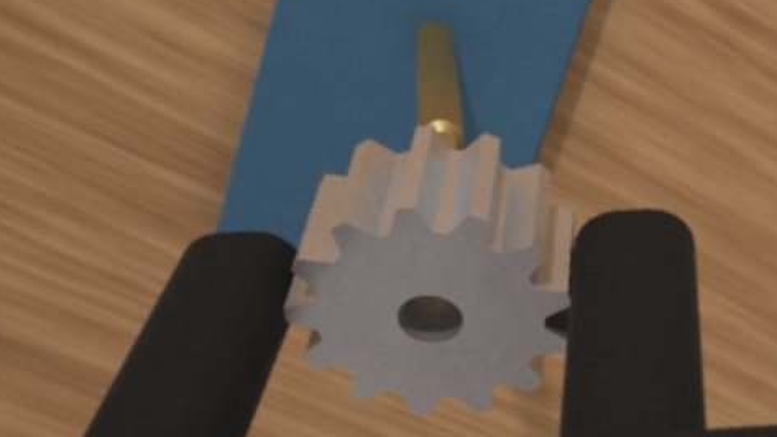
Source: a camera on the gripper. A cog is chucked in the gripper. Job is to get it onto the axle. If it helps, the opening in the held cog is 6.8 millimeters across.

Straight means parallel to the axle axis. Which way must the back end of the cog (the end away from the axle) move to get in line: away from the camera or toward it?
Toward it
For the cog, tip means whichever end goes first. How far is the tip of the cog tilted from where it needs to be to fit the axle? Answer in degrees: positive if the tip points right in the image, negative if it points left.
+9°
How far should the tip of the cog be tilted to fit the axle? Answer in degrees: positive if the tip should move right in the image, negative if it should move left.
-9°
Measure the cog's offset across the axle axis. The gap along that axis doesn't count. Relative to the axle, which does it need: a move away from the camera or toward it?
away
